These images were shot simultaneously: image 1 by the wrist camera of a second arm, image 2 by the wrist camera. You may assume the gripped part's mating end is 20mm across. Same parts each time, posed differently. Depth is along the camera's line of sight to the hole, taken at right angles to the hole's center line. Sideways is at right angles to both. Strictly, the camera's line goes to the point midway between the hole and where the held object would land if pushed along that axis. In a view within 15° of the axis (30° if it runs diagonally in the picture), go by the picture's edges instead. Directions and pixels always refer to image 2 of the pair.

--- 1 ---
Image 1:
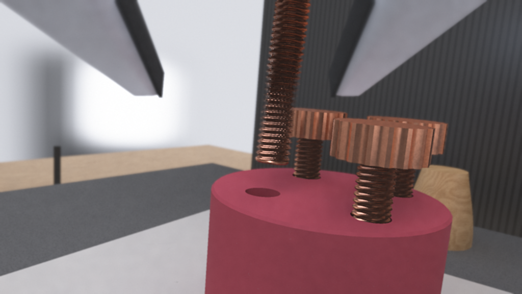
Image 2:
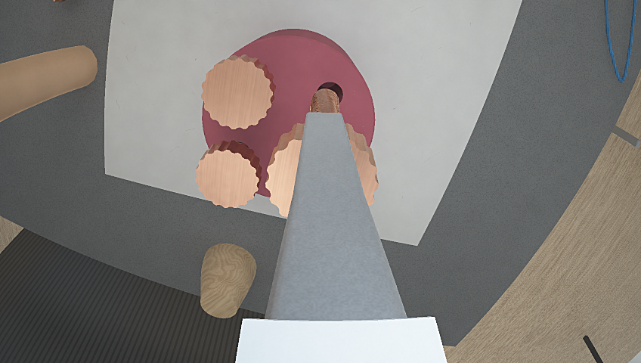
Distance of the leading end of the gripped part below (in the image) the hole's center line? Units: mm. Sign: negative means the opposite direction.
-0.1
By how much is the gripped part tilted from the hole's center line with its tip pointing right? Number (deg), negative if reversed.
2.1
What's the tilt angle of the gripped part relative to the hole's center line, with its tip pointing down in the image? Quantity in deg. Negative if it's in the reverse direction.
-2.3
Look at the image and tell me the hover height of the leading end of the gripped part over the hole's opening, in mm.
18.6

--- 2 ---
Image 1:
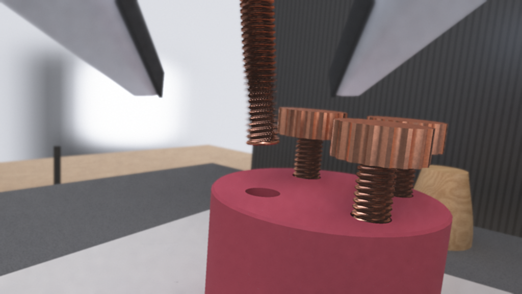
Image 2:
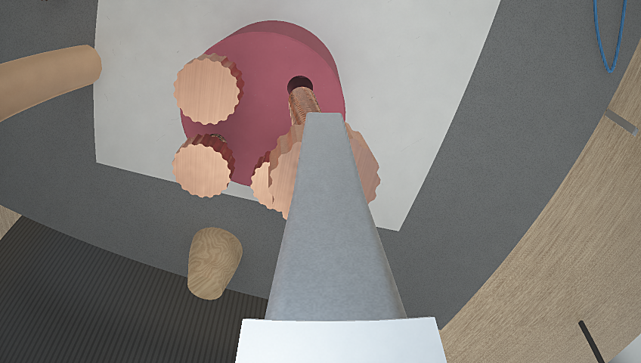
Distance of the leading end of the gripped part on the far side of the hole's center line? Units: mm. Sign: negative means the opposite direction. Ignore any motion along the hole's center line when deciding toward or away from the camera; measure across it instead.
-0.5
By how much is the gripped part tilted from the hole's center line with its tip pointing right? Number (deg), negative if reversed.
-7.0
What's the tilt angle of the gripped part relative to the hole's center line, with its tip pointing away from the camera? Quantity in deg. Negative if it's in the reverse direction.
1.4
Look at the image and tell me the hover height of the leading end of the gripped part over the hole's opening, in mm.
28.5

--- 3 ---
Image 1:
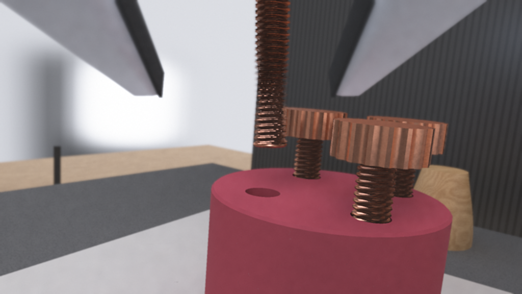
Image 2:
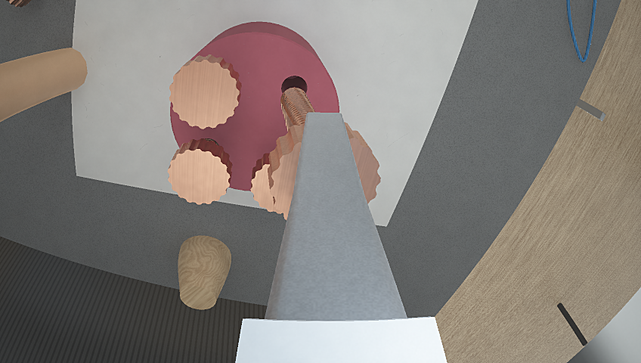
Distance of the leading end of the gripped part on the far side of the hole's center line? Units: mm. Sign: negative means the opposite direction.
0.4
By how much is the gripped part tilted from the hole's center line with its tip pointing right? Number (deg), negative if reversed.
-3.8
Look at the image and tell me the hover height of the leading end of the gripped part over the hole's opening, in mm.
27.7

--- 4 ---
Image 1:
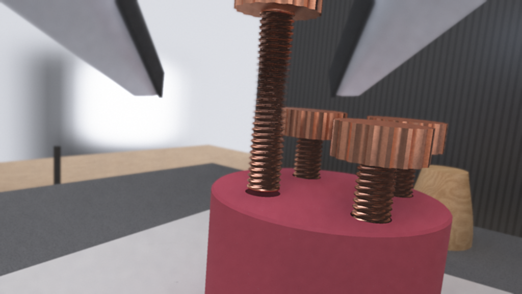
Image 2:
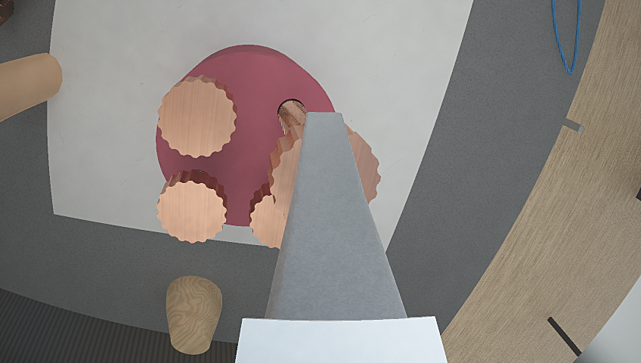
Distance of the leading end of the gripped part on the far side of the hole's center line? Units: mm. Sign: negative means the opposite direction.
0.1
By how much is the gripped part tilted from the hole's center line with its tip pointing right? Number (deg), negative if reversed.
0.0
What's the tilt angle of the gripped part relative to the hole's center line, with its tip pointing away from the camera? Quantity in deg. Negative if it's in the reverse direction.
-0.1
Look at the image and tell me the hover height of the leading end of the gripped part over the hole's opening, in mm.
2.3

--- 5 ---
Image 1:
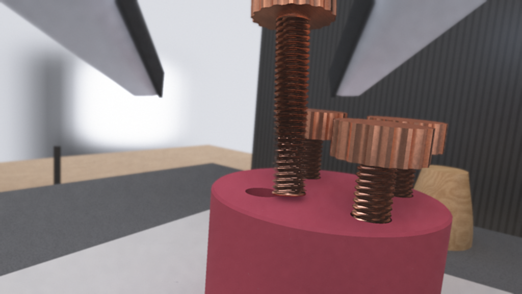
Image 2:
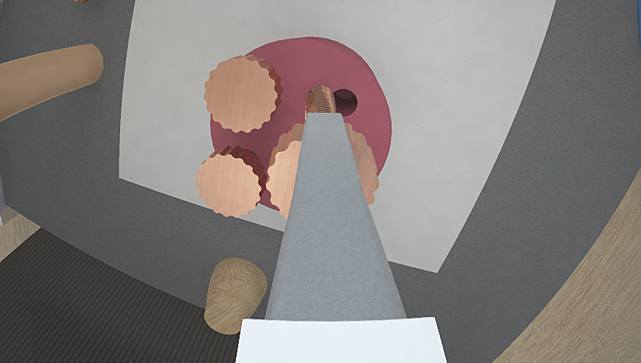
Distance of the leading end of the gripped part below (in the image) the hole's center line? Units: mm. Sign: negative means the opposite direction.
-3.6
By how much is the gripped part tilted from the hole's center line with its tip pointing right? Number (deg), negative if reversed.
-5.6
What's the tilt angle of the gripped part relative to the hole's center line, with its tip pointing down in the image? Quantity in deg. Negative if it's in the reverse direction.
-7.5
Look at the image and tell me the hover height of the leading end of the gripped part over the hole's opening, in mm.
1.9
